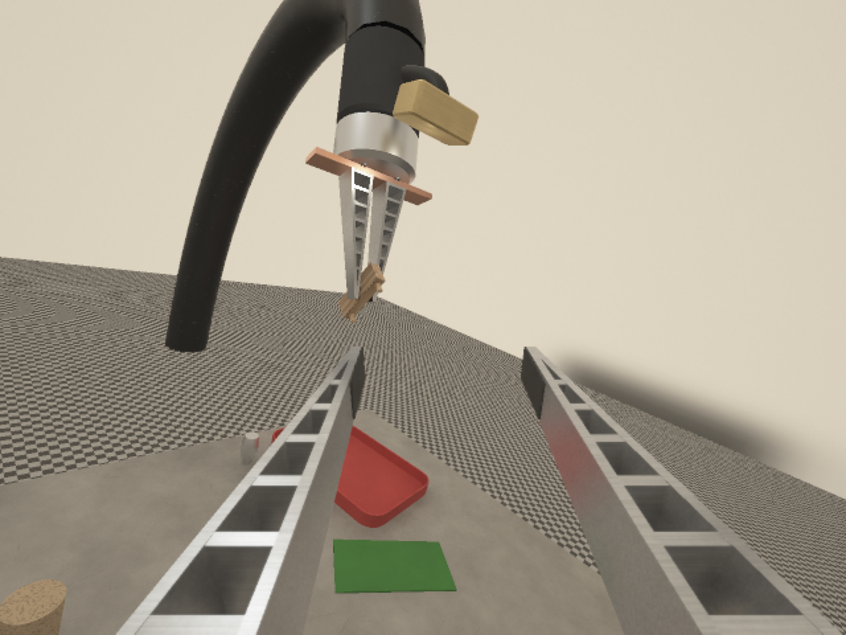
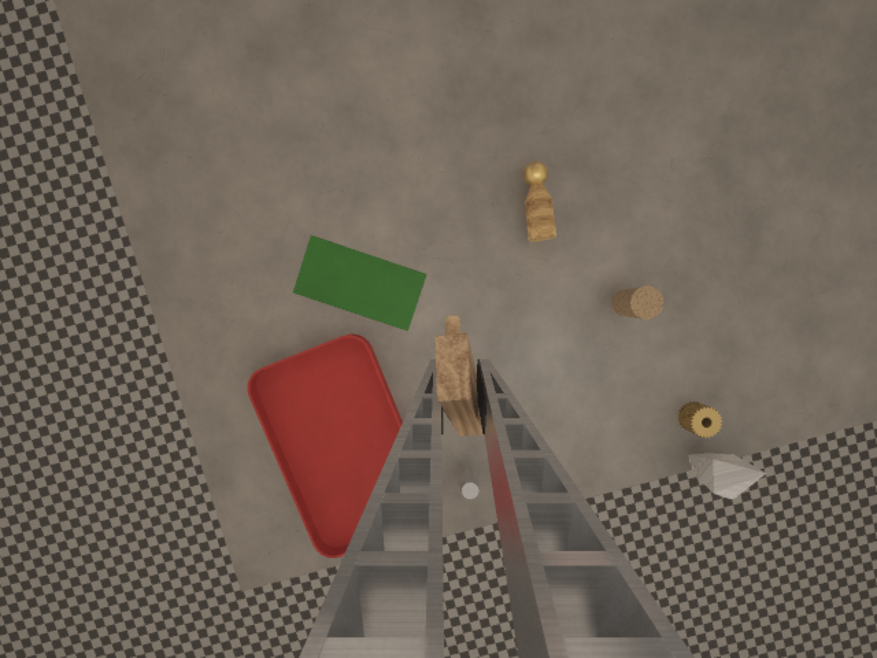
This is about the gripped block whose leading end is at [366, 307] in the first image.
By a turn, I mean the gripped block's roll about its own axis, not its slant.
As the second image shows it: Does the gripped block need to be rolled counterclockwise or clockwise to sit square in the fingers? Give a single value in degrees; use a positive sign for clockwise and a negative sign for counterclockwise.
10

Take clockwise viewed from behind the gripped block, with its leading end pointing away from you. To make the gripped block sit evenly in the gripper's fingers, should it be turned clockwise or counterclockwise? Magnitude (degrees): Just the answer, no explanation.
clockwise, 10°

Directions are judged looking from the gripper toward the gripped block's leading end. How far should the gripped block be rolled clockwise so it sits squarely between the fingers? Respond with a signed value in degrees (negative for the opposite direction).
10

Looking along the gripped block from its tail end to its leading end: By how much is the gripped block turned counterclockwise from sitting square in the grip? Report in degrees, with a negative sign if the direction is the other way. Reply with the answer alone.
10
